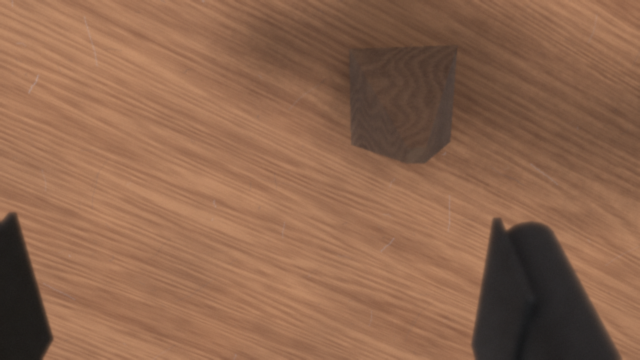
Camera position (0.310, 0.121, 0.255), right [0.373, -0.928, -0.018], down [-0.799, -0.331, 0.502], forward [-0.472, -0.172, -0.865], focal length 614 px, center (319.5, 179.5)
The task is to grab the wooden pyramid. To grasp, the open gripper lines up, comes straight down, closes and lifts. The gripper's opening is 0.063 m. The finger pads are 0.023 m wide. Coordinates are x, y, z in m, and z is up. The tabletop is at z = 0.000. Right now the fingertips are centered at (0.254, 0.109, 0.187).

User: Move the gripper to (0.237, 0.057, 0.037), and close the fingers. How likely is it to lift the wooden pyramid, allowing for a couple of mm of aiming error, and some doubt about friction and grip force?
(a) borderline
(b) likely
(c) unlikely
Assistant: b

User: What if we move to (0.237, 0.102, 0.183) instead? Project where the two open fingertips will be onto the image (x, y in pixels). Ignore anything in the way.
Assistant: (77, 350) and (463, 356)
